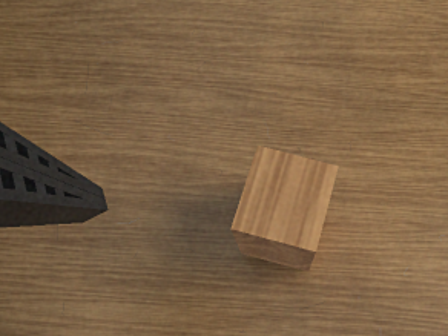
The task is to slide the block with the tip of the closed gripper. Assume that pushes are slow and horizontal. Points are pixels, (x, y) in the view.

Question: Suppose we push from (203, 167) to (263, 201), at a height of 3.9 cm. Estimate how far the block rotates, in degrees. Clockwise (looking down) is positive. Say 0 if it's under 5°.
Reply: 0

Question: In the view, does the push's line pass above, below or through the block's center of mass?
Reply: Through it

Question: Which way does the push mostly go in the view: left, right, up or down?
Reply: right
